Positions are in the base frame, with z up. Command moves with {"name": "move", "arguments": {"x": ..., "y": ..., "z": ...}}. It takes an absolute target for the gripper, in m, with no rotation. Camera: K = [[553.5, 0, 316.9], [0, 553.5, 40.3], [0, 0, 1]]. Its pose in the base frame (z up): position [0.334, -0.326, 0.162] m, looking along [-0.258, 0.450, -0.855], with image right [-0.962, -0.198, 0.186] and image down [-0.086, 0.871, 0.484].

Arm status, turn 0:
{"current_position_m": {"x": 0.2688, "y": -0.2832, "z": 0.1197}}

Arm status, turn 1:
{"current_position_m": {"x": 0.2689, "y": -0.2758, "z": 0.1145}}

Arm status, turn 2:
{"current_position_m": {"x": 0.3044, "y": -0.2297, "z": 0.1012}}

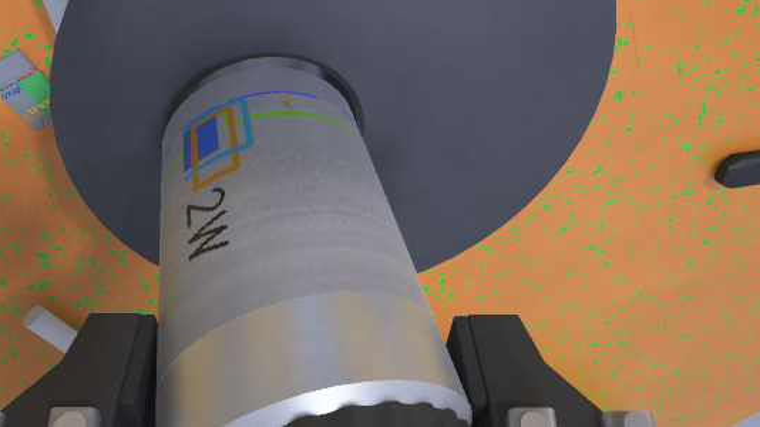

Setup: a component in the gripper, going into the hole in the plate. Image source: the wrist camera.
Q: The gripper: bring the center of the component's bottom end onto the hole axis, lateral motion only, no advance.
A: {"name": "move", "arguments": {"x": 0.3020, "y": -0.2268, "z": 0.1012}}
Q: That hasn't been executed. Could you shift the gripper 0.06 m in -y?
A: {"name": "move", "arguments": {"x": 0.3044, "y": -0.2897, "z": 0.1012}}
